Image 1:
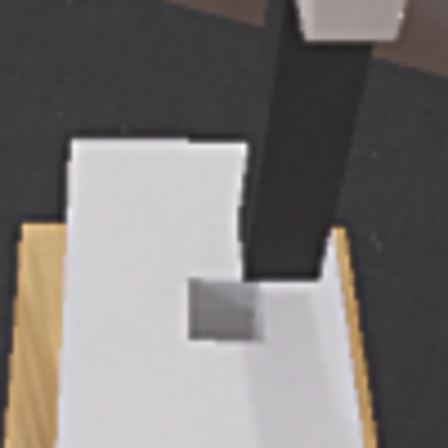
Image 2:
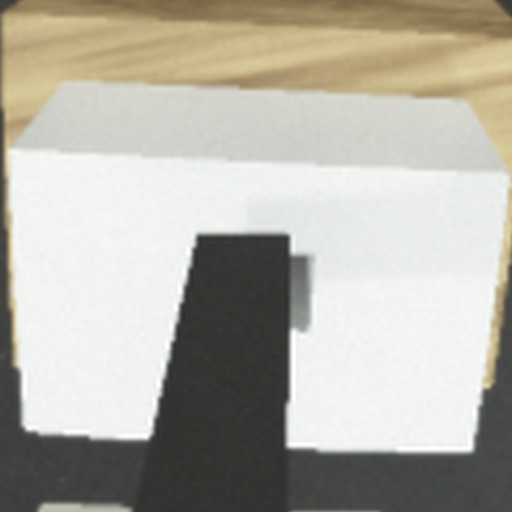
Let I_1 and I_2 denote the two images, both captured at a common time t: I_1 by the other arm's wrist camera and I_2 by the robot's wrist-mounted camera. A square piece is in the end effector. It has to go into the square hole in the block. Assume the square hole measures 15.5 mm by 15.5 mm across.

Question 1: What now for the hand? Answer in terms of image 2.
Move the square piece 4.6 mm right and 9.5 mm away from the camera. Then push it straight in.
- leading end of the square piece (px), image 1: (277, 252)
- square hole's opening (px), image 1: (225, 309)
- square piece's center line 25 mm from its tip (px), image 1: (291, 170)
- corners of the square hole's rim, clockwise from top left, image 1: (186, 278), (260, 279), (265, 342), (189, 341)
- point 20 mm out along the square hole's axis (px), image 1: (233, 251)
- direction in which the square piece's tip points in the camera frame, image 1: [-0.01, 0.70, 0.71]
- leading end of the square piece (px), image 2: (243, 275)
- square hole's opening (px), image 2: (269, 292)
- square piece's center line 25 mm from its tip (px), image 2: (235, 347)
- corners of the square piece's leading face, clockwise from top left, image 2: (196, 231), (290, 233), (289, 317), (197, 315)
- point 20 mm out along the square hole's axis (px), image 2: (267, 345)
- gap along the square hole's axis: 14.0 mm
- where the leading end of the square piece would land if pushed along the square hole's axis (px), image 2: (246, 242)
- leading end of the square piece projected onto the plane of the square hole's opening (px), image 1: (270, 292)
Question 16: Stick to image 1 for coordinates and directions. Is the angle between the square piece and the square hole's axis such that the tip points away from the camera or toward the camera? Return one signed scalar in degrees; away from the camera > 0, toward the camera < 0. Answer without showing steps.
-0.4
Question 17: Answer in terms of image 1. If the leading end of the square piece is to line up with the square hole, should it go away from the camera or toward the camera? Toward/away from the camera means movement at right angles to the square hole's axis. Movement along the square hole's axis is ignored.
toward
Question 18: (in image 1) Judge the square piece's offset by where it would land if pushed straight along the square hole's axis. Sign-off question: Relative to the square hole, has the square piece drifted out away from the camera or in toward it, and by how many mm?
Out away from the camera, 6.2 mm
